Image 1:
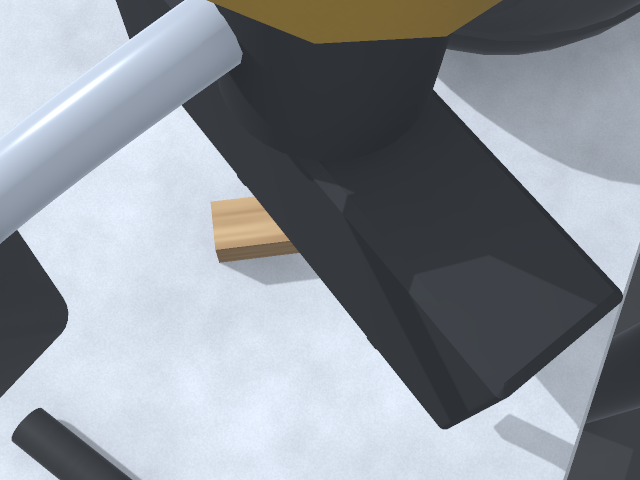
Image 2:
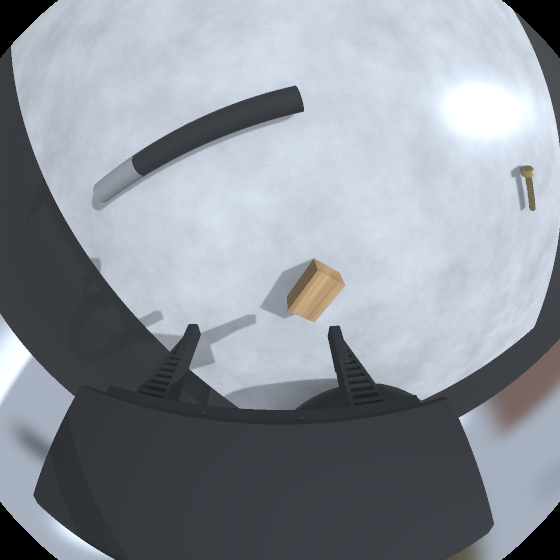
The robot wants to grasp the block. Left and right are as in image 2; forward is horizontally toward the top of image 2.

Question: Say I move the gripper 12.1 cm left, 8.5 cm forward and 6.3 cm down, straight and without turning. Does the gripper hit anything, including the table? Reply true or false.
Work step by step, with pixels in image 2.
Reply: Path of the gripper's tip: [262, 331] to [118, 185]
Height above the table: 4.3 cm to -2.0 cm
After 11.0 cm, a finger hits the table at [201, 206].
Answer: true

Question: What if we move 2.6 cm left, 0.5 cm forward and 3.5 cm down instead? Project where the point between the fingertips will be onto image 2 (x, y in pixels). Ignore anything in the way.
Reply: [228, 290]

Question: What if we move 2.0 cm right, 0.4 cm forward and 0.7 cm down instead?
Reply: [297, 318]

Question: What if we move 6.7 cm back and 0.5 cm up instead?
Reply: [267, 397]

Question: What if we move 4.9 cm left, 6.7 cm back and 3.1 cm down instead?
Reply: [214, 359]

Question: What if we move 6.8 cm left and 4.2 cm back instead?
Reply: [176, 367]

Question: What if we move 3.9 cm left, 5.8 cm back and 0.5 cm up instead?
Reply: [214, 388]

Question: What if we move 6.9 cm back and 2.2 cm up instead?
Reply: [266, 418]
